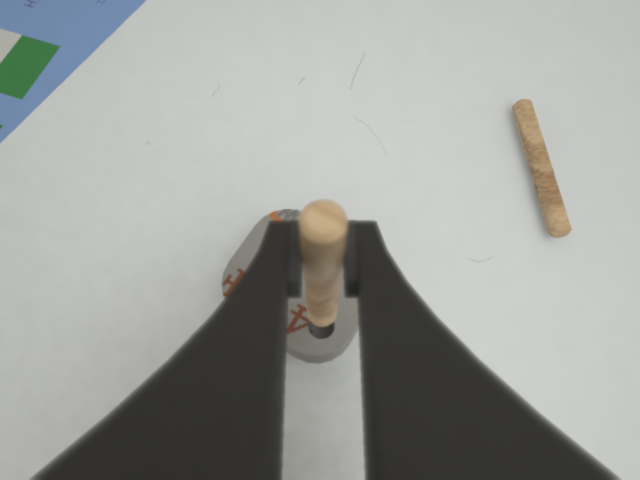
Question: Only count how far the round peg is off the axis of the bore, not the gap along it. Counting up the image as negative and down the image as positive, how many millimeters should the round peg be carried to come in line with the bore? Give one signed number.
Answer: -2.1 mm
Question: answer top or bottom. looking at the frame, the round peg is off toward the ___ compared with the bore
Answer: bottom
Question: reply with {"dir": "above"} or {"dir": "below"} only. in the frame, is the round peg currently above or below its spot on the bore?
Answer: {"dir": "below"}
